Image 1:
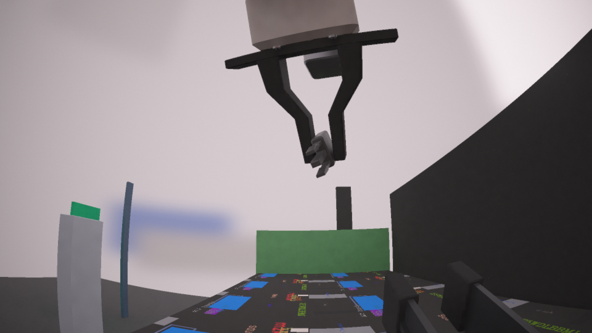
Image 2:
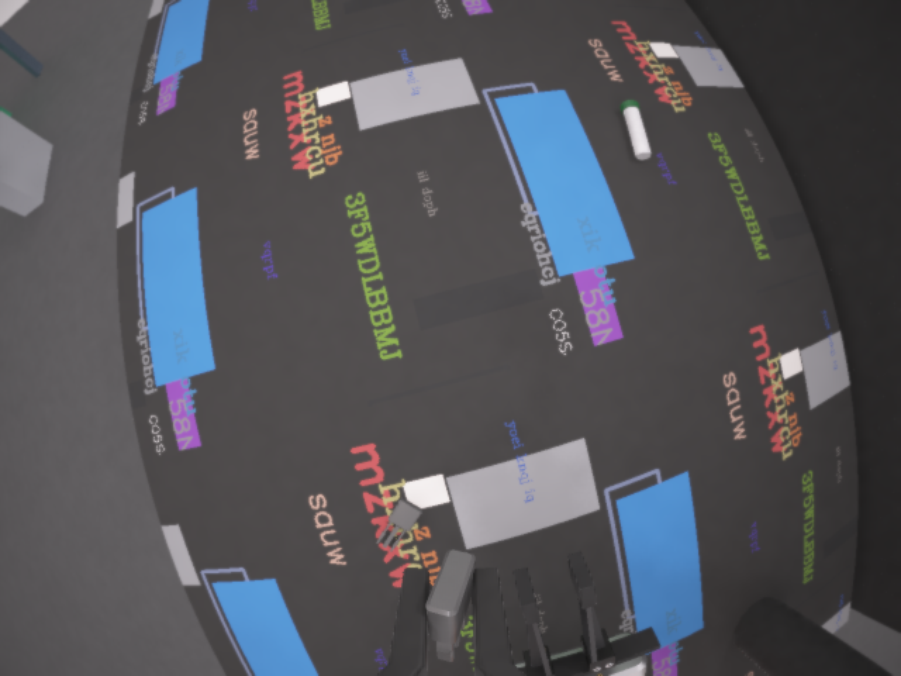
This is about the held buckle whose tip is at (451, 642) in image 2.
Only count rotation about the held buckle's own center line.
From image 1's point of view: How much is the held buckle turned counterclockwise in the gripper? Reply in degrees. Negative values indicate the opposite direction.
17
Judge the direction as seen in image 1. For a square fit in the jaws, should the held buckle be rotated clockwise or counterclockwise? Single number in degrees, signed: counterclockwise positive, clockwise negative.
-17
